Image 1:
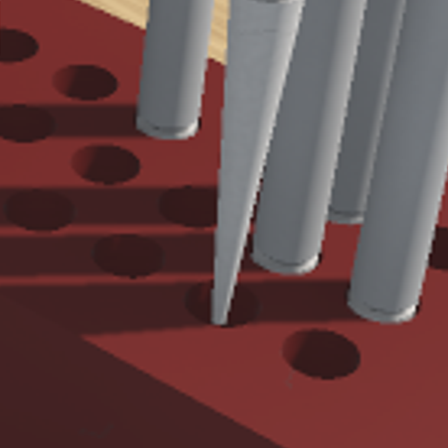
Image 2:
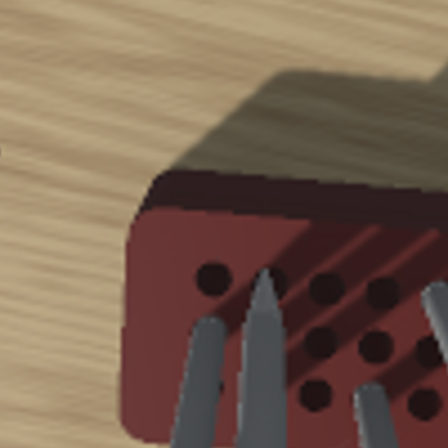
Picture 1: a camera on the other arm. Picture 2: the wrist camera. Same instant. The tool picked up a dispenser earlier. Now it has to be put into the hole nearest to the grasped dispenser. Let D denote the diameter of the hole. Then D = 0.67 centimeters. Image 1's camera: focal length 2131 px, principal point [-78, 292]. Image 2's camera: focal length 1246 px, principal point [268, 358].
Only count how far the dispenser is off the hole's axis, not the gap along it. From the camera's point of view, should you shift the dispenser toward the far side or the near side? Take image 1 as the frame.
The far side
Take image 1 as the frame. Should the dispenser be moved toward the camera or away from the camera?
away from the camera
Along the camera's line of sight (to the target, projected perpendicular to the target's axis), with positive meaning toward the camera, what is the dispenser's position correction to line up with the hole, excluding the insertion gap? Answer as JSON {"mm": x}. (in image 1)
{"mm": -2.6}
